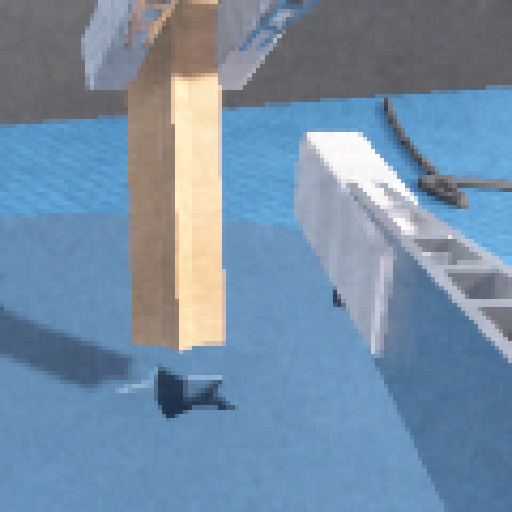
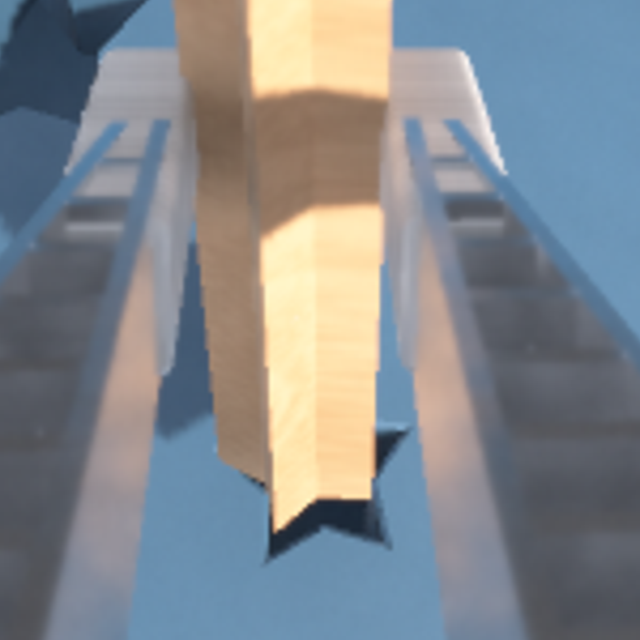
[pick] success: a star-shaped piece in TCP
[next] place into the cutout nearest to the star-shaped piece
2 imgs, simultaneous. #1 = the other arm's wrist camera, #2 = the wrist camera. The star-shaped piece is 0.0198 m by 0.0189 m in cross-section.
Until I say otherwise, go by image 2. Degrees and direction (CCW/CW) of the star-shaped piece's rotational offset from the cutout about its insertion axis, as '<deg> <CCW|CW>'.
13 CCW
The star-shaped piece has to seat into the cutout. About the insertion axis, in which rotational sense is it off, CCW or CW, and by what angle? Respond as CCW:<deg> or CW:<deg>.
CCW:13
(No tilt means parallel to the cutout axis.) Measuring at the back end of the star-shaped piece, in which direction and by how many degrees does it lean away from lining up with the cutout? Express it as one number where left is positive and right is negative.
+2°
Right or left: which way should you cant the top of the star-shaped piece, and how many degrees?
Right, 2 degrees
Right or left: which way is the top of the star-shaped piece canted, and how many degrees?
Left, 2 degrees
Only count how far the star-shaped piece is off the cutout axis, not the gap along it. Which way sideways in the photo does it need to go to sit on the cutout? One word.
right
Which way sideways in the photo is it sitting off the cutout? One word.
left
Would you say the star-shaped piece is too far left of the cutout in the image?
Yes
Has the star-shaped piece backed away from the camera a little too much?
No
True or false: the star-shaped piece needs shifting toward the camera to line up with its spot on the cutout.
False
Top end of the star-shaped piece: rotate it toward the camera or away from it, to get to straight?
Toward
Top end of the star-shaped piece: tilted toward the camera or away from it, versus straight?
Away
